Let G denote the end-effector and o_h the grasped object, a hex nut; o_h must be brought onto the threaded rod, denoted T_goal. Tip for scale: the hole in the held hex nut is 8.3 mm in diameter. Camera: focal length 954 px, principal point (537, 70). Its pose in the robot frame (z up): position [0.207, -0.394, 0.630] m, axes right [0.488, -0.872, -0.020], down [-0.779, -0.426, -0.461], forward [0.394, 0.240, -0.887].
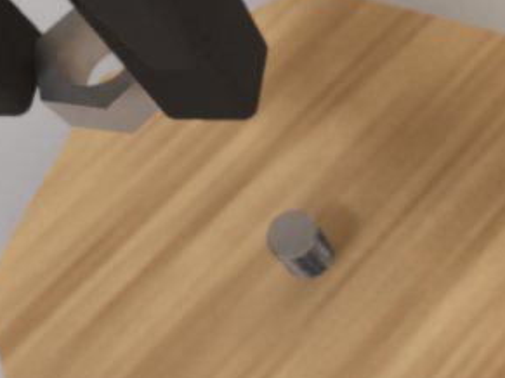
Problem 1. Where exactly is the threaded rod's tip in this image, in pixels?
(291, 233)
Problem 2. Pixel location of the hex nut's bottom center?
(124, 79)
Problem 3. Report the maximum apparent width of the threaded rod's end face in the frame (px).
53 px
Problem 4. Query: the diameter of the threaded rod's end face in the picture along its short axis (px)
46 px
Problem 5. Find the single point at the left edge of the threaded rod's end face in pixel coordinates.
(266, 233)
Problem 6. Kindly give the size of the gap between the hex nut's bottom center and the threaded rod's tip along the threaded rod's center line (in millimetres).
44 mm
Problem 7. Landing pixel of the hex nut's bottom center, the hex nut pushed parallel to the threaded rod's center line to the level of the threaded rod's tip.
(240, 209)
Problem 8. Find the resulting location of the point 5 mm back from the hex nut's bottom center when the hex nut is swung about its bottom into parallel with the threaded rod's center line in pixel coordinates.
(105, 59)
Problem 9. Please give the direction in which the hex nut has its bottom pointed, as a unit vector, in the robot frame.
[0.02, -0.04, -1.00]
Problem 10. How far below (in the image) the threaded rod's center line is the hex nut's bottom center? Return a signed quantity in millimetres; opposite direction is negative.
-4
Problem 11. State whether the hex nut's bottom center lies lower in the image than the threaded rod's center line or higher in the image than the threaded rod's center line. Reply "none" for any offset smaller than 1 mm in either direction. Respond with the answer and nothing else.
Higher
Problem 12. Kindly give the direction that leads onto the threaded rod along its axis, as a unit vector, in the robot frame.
[0.00, 0.00, -1.00]
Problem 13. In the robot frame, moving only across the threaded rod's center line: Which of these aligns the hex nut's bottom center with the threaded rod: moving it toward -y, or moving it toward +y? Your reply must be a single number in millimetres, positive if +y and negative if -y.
-9
